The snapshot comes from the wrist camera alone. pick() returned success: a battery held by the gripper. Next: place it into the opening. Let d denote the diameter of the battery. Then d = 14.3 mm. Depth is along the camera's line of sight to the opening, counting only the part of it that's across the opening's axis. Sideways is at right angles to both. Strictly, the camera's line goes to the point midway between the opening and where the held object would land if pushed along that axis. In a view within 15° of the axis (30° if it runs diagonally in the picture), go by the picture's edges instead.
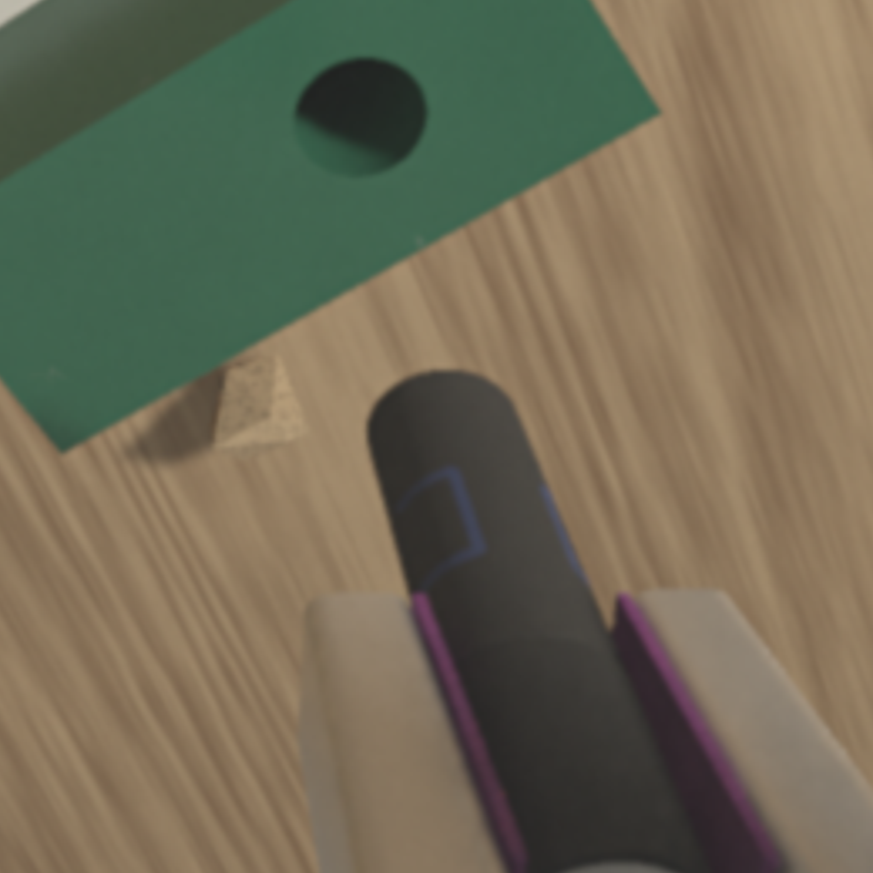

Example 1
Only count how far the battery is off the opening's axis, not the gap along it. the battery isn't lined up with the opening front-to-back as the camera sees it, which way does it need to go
forward, toward the camera

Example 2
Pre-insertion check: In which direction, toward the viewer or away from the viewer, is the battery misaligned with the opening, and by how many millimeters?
Away from the viewer, 9.6 mm

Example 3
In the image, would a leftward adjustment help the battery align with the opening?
No

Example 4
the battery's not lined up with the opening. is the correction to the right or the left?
to the right

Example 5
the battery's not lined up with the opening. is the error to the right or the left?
to the left

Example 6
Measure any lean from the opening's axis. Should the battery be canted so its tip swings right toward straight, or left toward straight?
Left

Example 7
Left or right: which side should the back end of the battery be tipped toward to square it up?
Right

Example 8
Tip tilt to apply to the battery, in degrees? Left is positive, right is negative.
+3.5°
